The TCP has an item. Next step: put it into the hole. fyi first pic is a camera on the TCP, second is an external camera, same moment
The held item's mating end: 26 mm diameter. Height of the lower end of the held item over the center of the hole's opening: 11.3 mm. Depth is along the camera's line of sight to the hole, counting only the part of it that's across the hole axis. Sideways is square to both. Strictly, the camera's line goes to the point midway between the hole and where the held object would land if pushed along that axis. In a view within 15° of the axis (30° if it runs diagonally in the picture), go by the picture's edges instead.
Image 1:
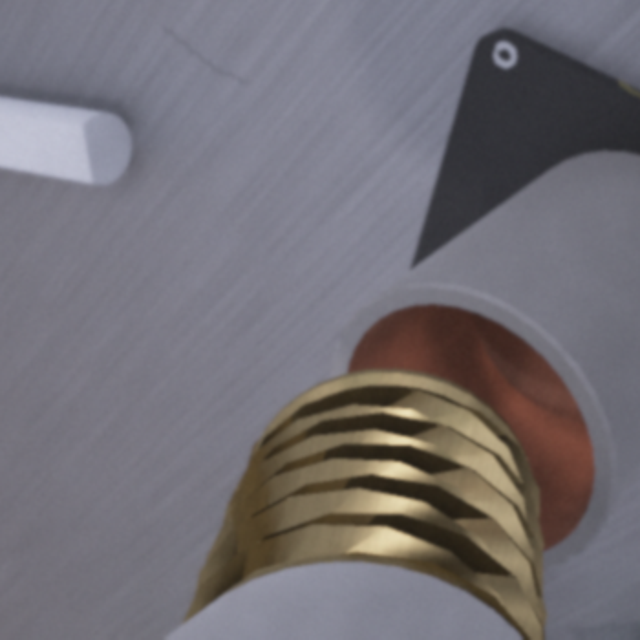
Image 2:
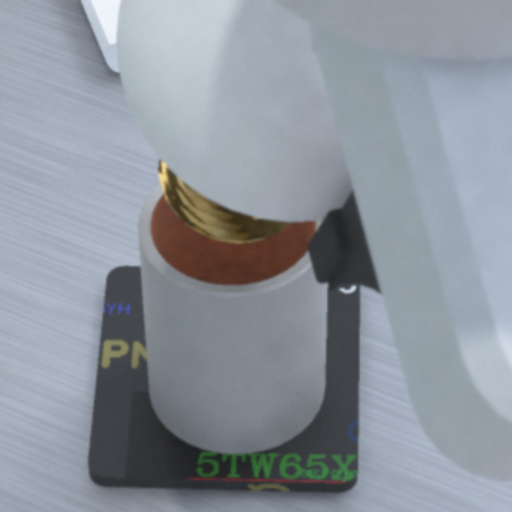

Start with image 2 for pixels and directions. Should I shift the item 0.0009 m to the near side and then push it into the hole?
No. Tilt the item's rear end 9.2° left and 26.5° to the far side, pivoting on its leading end. Then make that move, and guide it straight in.
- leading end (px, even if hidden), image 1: (391, 491)
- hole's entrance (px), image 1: (463, 434)
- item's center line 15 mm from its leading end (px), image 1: (373, 610)
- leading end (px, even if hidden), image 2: (234, 171)
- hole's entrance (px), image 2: (233, 223)
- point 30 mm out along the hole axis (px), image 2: (230, 88)
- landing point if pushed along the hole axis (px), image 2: (235, 219)
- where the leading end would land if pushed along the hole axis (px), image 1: (456, 426)
